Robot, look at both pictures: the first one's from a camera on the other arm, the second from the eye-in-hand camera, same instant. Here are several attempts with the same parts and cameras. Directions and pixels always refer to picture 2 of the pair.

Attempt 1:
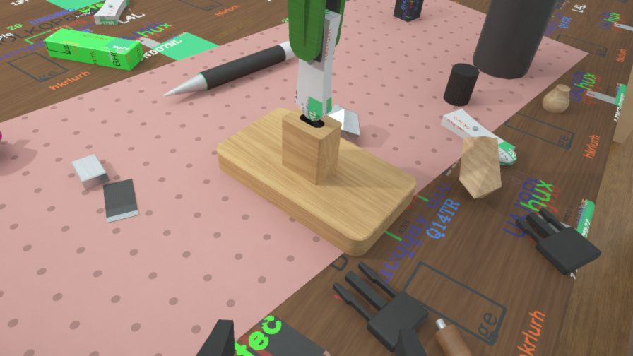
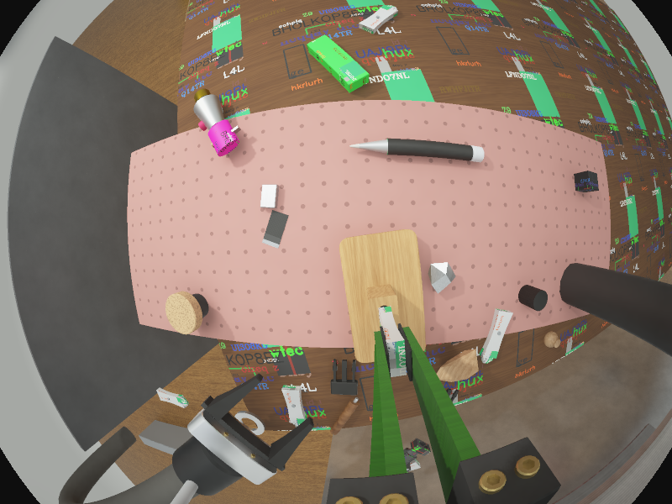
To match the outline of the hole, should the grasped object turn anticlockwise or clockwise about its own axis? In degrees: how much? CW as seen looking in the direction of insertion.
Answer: 0°
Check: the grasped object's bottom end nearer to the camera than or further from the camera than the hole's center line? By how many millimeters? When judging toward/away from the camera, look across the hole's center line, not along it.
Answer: 0 mm
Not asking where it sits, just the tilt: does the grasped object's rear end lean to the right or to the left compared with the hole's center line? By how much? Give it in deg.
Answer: 0°
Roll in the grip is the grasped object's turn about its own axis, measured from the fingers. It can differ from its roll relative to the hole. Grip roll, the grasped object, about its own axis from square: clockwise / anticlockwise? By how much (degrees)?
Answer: 0°
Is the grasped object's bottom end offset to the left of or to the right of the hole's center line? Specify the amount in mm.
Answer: 0 mm
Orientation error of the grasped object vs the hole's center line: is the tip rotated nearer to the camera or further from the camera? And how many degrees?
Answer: 0°
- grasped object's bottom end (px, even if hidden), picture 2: [384, 316]
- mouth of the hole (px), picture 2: [384, 315]
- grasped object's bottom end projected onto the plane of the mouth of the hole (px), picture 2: [384, 315]
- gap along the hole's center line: 2 mm

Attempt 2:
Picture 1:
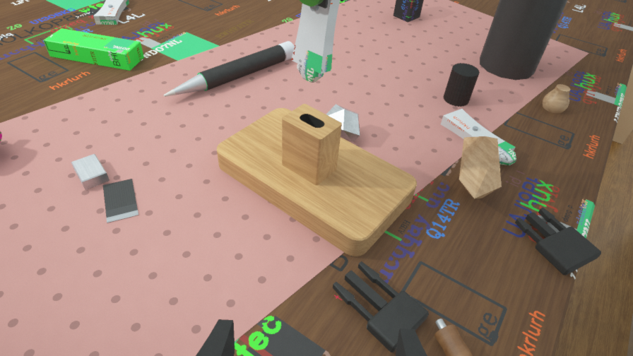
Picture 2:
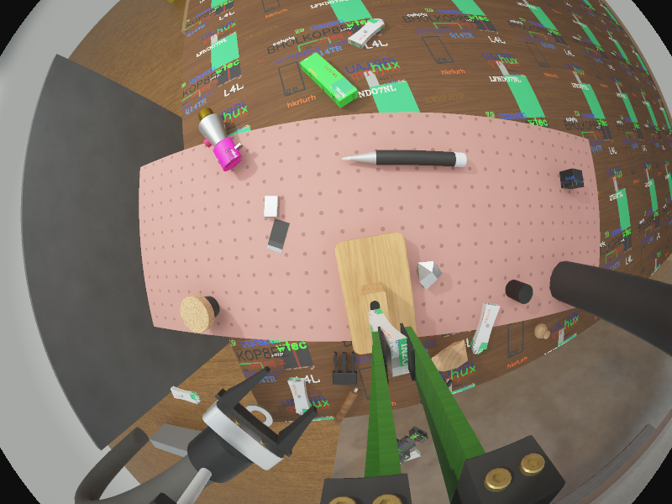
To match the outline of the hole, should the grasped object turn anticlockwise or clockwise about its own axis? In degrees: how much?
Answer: 2° anticlockwise
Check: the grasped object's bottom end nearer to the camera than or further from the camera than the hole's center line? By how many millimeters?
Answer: 2 mm nearer
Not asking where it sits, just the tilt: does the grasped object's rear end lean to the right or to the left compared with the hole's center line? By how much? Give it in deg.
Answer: 10° right
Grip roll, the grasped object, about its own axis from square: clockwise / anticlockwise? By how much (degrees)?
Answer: 0°
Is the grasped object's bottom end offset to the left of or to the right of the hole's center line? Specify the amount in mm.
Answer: 2 mm left
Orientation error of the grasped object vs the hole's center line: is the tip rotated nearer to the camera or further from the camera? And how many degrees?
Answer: 1° further
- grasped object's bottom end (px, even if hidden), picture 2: [373, 319]
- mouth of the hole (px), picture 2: [375, 309]
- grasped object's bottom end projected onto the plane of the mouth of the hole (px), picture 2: [372, 308]
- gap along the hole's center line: 28 mm
